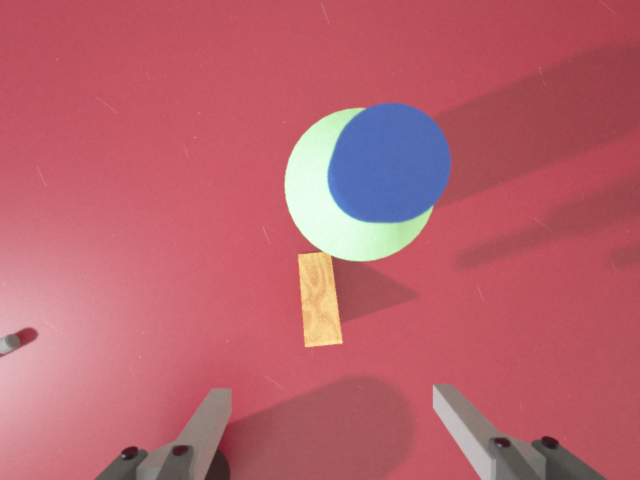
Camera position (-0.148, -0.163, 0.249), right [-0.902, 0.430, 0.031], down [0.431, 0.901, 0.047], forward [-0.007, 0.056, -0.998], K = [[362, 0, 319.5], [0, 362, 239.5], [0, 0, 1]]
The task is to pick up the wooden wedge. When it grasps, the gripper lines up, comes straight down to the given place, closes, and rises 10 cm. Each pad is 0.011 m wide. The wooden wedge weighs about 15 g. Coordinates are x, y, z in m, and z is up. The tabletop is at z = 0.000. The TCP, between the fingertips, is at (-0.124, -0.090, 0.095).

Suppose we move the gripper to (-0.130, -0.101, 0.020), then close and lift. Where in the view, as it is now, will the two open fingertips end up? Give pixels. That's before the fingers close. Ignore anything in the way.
(256, 322) and (393, 320)

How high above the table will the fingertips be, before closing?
0.020 m

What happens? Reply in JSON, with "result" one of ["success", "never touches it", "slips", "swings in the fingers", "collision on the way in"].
{"result": "success"}

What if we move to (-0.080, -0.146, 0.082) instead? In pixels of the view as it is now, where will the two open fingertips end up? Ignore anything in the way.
(96, 319) and (288, 317)
